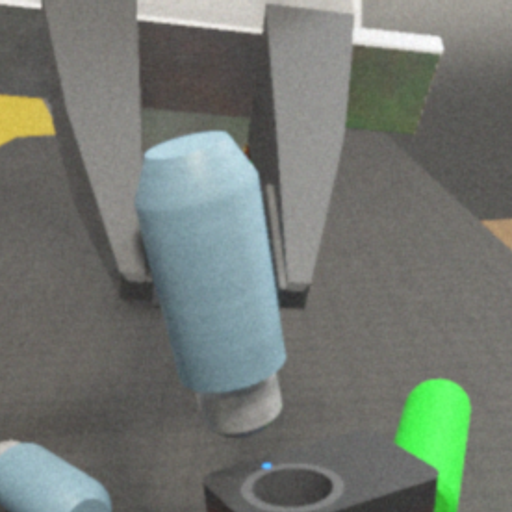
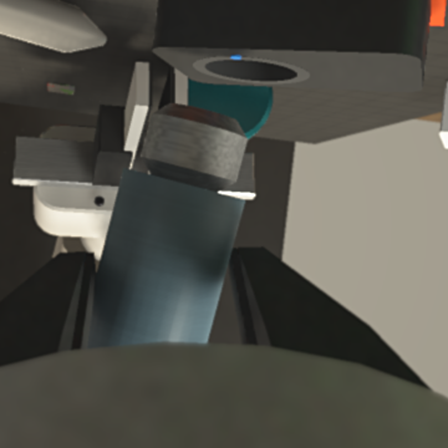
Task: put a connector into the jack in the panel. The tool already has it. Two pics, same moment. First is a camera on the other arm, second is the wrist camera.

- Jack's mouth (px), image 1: (292, 487)
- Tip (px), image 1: (243, 423)
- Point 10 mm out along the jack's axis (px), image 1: (291, 446)
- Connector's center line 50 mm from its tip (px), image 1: (193, 181)
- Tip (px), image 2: (203, 112)
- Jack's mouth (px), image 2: (250, 70)
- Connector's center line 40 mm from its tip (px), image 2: (150, 313)
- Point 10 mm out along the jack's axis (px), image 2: (245, 118)
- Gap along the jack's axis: 11.5 mm
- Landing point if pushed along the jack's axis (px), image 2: (210, 52)
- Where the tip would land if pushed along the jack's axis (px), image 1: (246, 468)

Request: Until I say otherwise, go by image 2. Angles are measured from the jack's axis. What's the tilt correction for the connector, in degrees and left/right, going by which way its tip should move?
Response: 8.4° left

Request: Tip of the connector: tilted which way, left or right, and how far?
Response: 8.4° to the right

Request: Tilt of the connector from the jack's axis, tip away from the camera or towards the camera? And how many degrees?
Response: Towards, 2.9°

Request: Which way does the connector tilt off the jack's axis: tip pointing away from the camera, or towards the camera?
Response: Towards

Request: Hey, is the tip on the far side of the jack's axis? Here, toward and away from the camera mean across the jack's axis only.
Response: No

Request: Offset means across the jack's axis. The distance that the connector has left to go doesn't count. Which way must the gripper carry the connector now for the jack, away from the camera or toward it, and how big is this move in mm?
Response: Away from the camera, 12.7 mm.
